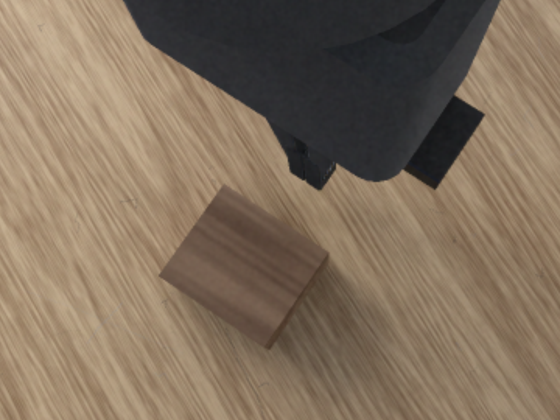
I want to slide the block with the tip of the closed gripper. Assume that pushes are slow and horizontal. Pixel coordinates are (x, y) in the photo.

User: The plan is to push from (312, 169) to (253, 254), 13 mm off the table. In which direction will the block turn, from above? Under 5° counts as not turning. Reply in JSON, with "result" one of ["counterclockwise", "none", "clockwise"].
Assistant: {"result": "none"}
